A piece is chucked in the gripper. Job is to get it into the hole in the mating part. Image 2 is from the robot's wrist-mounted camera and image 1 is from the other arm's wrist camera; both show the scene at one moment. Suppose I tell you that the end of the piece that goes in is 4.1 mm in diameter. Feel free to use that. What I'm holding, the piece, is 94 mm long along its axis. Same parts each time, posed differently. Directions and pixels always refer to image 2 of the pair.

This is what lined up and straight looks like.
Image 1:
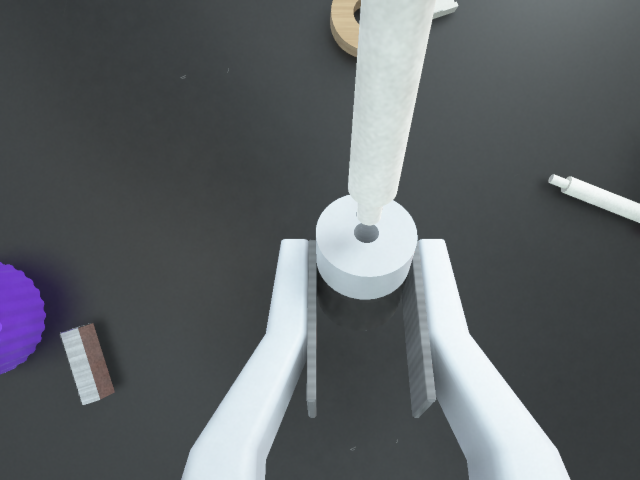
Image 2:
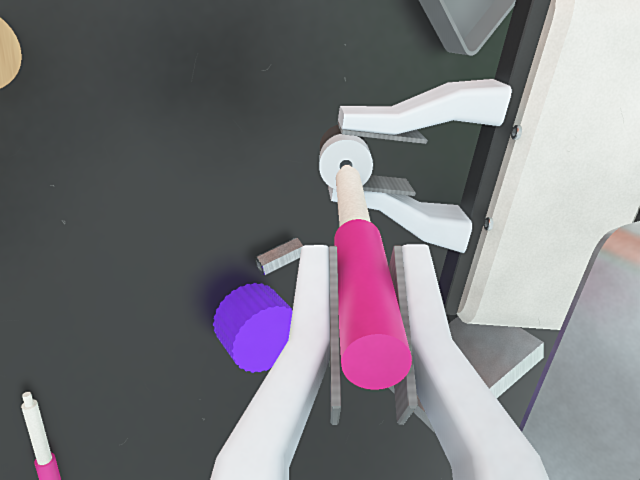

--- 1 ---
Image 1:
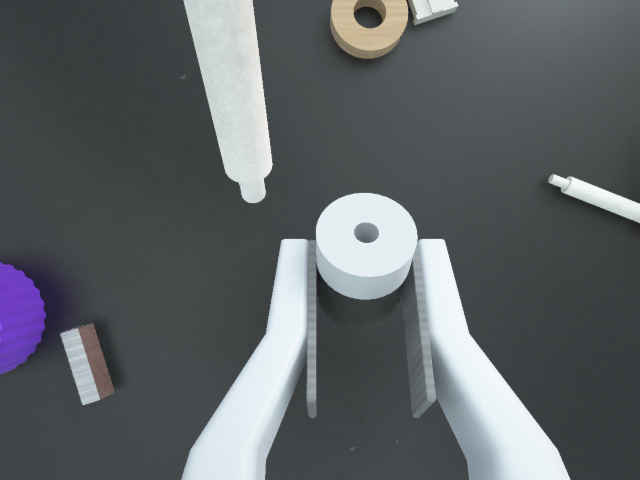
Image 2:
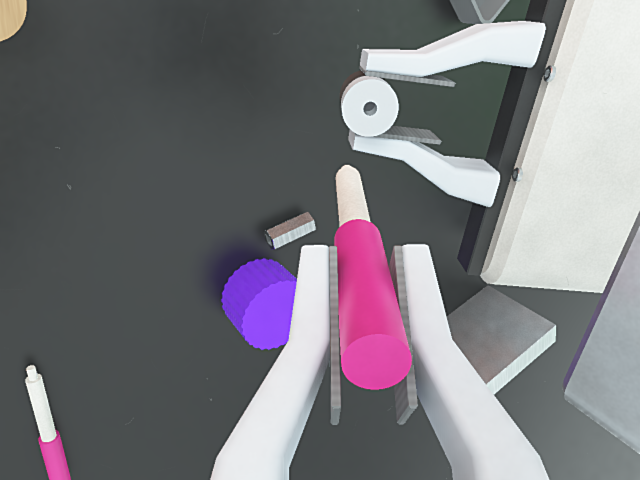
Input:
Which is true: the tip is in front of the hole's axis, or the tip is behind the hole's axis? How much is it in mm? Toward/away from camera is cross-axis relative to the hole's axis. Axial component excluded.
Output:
16.0 mm behind
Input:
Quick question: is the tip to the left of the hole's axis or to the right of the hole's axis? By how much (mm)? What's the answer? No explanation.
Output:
12.4 mm left
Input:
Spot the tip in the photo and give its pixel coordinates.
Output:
(346, 170)
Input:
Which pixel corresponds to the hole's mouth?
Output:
(370, 108)
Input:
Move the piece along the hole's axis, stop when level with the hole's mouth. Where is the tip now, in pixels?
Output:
(346, 166)
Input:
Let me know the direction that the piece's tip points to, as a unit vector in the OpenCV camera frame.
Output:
[0.00, -0.44, 0.90]
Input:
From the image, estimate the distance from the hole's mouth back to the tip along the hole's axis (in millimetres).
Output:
4.9

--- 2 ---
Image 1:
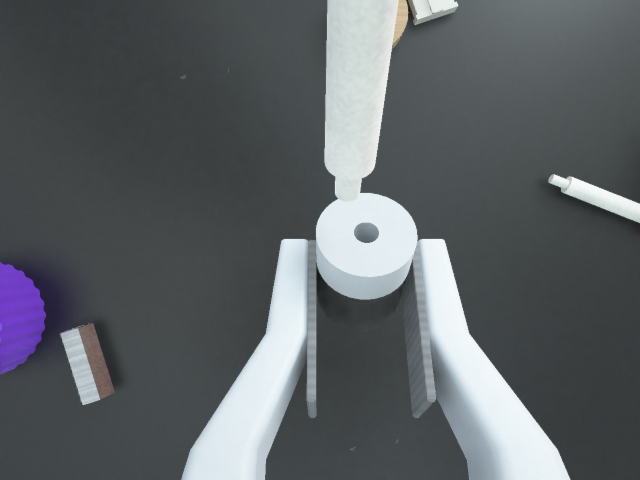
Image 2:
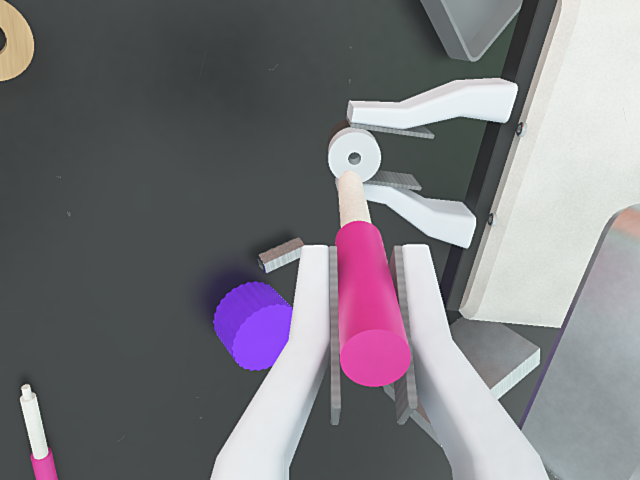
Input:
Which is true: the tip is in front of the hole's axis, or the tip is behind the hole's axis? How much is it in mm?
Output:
2.8 mm behind
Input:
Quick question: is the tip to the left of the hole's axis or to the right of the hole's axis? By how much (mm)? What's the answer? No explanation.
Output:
3.0 mm left
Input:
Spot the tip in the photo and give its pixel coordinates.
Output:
(349, 176)
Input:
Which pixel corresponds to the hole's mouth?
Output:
(354, 158)
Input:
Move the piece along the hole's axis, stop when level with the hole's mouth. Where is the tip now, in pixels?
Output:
(347, 168)
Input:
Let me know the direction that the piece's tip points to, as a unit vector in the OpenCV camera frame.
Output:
[0.01, -0.42, 0.91]
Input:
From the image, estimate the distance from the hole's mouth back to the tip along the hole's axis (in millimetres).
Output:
9.0
